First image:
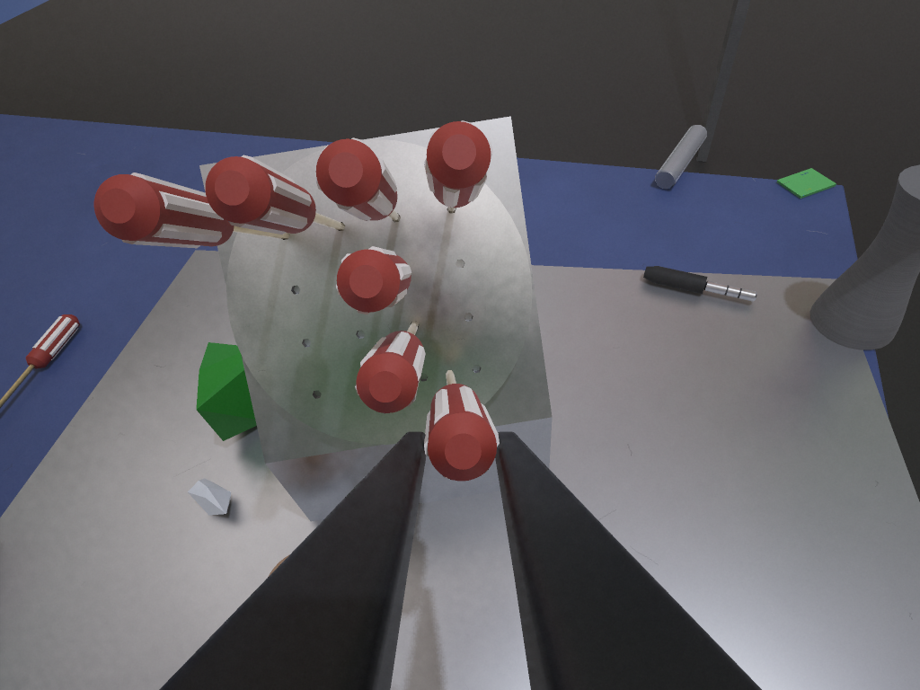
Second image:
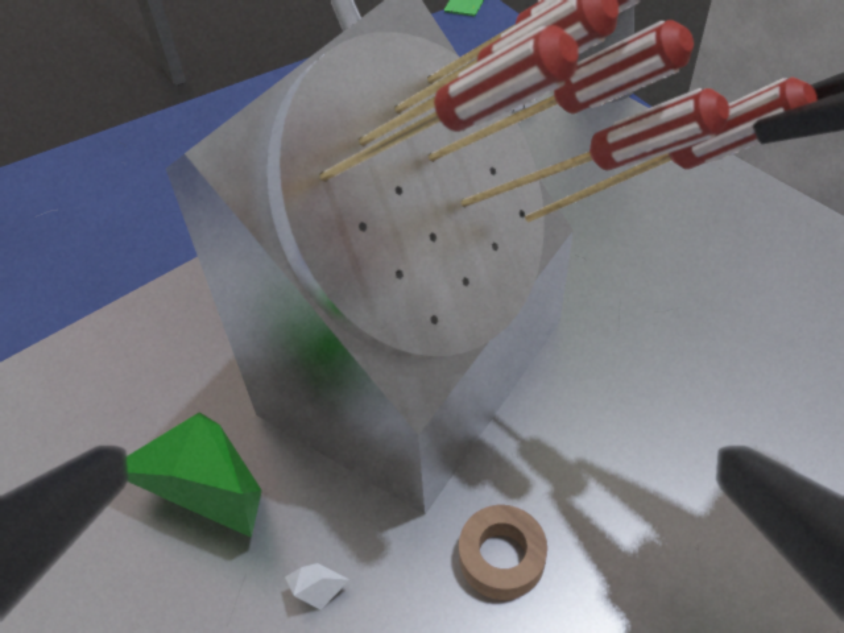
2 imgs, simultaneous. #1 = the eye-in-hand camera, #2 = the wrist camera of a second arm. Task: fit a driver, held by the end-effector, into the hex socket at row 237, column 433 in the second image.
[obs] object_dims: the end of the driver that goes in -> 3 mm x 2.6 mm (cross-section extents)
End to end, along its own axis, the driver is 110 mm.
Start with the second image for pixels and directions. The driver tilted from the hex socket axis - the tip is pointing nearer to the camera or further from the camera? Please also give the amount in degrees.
Further, 1 deg
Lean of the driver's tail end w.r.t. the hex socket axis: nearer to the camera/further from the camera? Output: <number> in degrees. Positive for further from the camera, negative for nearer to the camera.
-1
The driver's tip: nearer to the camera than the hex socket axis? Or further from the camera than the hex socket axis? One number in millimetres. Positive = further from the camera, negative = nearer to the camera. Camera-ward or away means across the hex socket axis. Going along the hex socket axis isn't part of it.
37.0
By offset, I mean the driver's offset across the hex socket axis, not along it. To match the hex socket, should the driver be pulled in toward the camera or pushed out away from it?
Pulled in
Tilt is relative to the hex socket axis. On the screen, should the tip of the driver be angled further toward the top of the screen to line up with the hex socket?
Yes
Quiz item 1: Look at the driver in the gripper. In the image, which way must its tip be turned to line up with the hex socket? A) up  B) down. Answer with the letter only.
A
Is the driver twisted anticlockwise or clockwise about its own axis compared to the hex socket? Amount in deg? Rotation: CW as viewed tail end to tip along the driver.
Unclear from this view: somewhere between 27 deg clockwise and 3 deg anticlockwise. A closer look or another angle would help.
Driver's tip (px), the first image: (449, 373)
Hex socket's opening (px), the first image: (360, 334)
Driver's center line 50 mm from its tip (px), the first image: (453, 395)
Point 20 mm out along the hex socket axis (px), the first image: (351, 341)
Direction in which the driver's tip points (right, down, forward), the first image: [-0.04, -0.06, 1.00]
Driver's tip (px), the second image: (527, 218)
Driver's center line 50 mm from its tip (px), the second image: (631, 172)
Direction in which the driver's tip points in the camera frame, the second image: [-0.57, 0.20, 0.80]
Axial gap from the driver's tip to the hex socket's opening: 11.7 mm
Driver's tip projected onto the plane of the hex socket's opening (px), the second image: (506, 225)
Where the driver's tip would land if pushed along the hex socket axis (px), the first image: (449, 367)
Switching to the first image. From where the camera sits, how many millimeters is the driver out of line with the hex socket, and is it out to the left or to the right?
34.7 mm, to the right
